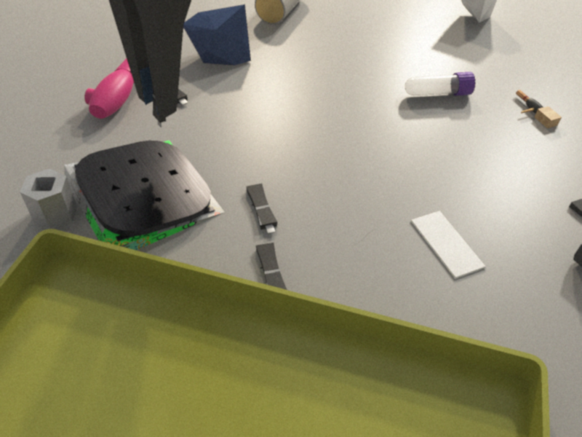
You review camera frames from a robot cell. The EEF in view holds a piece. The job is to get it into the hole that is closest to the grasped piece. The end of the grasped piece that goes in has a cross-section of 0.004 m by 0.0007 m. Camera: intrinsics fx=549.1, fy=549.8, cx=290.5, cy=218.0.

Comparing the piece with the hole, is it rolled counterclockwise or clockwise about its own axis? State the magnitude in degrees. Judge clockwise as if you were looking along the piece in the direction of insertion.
Can't tell exactly from this view: somewhere between 15° clockwise and 40° counterclockwise. A closer look or another angle would help.

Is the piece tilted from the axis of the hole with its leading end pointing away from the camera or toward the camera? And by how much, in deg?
Unclear from this view: somewhere between 22° toward and 16° away. I'd look again from closer, or from another side.

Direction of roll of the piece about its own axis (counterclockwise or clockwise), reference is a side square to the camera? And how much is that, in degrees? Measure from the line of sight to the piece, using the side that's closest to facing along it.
Unclear from this view: somewhere between 22° clockwise and 33° counterclockwise. I'd look again from closer, or from another side.

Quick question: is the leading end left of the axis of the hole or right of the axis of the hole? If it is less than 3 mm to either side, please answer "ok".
ok

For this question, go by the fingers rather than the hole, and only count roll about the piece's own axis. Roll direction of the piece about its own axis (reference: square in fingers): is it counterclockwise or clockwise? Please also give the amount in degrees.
Unclear from this view: probably between 36° clockwise and 19° counterclockwise. I'd look again from closer, or from another side.

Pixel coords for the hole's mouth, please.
(160, 154)

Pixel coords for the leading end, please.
(159, 125)

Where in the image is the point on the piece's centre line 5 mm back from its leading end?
(159, 117)

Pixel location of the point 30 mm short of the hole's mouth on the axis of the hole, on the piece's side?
(159, 109)

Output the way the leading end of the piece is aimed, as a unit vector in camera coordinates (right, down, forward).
[-0.12, 0.75, 0.65]

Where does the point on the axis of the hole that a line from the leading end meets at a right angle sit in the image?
(159, 125)

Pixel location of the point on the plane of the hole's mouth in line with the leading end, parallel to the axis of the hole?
(159, 154)
